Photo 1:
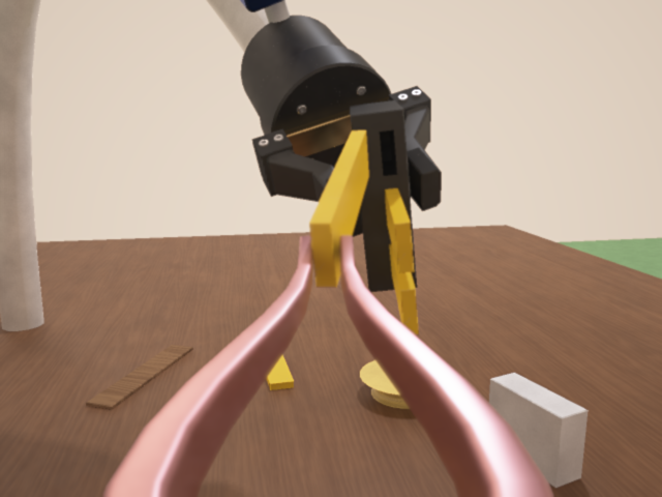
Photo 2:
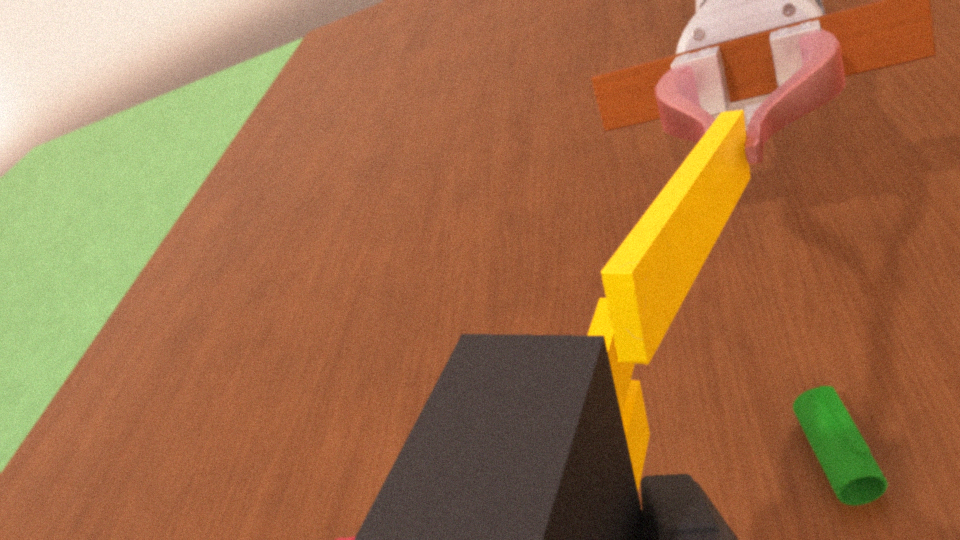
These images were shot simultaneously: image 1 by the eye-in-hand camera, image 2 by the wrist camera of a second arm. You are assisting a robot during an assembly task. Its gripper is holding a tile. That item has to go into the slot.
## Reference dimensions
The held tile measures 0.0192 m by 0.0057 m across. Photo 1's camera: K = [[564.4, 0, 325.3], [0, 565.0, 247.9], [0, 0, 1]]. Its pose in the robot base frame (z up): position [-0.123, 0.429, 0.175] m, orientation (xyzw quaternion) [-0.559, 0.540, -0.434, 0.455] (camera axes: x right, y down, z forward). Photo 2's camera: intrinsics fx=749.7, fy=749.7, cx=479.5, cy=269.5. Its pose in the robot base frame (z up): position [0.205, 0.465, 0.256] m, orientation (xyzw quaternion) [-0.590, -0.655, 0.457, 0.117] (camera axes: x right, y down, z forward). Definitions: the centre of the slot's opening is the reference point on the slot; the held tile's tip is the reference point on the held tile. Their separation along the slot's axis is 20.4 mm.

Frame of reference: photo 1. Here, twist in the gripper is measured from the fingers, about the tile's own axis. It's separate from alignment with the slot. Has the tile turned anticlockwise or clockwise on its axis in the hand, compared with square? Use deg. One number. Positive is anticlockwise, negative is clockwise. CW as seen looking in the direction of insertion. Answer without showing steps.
5
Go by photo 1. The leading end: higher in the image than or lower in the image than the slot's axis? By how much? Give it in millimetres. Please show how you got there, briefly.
Leading end at (360, 153), slot at (388, 153)
Gap along the axis ≈ 20.4 mm
Pushed straight in, it lands at (359, 146)
Its miss has a component of 6.9 px toward the top of the picture
Scale that way ≈ 2.27 px/mm
Offset = 6.9 / 2.27 = 3.0 mm
Answer: Higher, 3.0 mm
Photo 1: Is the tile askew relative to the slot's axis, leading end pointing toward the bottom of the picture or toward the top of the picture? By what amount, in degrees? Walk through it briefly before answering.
Leading end at (360, 153)
50 mm back along its center line: (344, 199)
If it were straight, that would be at (363, 178)
The difference has a component of 21.4 px toward the bottom of the picture
At about 3.0 px/mm, that's 21.4 / 3.0 = 7.1 mm
Its back end leans asin(7.1 / 50) = 8° that way, so its leading end points toward the top of the picture
Answer: Up, 8 degrees
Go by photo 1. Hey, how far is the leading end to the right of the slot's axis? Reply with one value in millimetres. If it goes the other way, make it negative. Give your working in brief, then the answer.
Leading end at (360, 153), slot at (388, 153)
Gap along the axis ≈ 20.4 mm
Pushed straight in, it lands at (359, 146)
Its miss has a component of 28.9 px to the left
Scale that way ≈ 2.27 px/mm
Offset = 28.9 / 2.27 = 12.7 mm
Answer: -12.7
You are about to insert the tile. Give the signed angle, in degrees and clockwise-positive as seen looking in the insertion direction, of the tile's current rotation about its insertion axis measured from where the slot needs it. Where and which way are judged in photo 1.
+2°
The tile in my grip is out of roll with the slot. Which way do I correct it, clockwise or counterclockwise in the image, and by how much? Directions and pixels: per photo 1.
Counterclockwise, by 2°.
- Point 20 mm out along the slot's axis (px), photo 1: (391, 161)
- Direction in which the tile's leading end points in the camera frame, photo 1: [0.16, -0.45, 0.88]
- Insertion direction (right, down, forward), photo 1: [0.04, -0.32, 0.95]
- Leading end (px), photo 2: (624, 319)
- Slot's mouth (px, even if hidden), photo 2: (535, 415)
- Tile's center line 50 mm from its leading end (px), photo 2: (696, 206)
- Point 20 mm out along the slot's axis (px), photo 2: (563, 339)
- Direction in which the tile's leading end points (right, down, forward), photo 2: [-0.47, 0.47, -0.75]
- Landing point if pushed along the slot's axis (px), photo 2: (602, 399)
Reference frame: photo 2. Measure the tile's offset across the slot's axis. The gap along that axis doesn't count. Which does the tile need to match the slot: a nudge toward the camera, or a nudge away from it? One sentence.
It needs a nudge away from the camera.
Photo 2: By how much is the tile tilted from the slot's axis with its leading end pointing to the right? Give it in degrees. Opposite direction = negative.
-10
